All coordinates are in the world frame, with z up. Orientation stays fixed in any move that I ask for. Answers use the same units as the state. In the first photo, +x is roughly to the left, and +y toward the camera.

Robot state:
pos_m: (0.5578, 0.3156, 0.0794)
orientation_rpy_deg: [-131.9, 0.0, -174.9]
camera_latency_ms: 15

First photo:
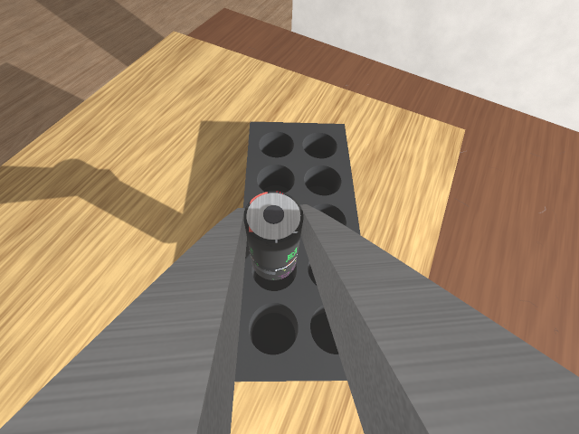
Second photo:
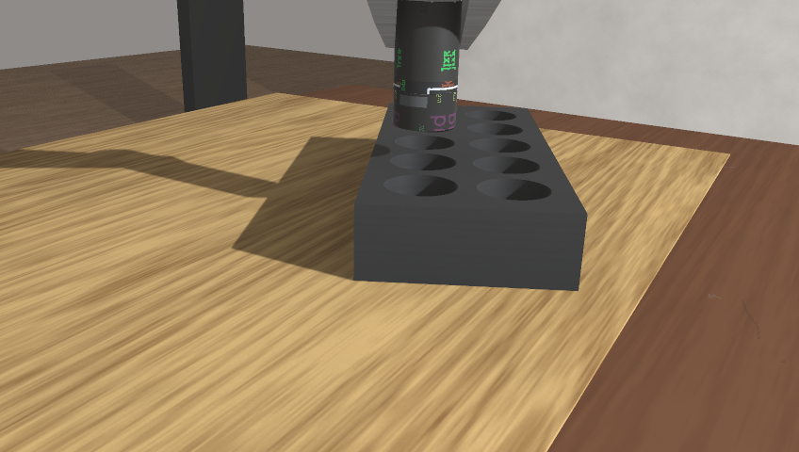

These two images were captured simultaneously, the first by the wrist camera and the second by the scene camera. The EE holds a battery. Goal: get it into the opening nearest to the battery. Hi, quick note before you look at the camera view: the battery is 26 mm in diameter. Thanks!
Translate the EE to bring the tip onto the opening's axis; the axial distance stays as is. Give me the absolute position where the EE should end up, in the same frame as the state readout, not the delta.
(0.5575, 0.3163, 0.0794)
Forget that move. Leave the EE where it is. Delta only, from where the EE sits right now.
(0.0000, 0.0000, 0.0000)
